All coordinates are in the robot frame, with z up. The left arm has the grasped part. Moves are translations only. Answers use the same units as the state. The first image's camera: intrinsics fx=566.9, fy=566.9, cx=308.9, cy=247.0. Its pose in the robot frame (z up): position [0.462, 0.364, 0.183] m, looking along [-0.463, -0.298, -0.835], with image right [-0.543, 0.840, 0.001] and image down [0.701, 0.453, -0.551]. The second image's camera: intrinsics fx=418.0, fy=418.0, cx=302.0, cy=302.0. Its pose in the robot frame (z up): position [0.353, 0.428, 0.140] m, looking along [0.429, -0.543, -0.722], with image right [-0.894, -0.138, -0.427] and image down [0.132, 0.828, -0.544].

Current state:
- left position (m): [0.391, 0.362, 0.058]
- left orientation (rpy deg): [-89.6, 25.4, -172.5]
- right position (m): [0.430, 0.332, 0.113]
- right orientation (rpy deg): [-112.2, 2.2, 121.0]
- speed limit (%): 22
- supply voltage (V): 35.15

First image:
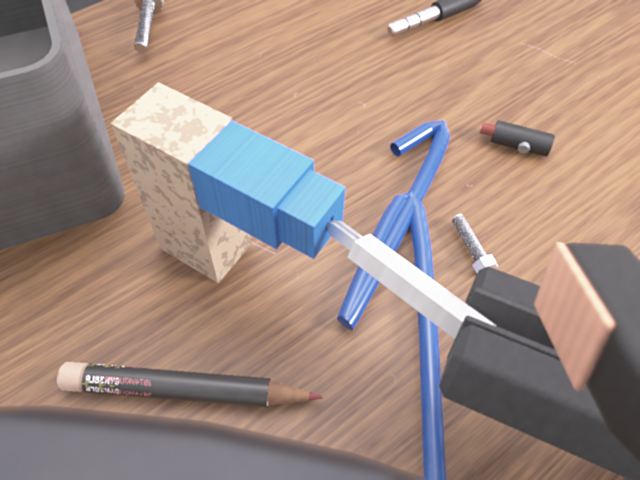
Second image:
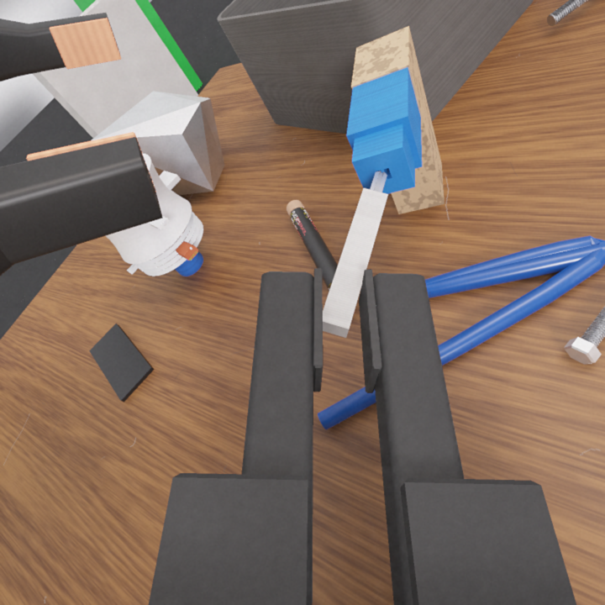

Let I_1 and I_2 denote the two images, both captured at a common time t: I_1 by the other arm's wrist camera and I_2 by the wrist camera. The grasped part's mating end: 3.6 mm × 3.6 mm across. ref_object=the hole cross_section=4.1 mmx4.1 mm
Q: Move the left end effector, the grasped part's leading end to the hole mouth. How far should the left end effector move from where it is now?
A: [-0.001, 0.000, -0.001]
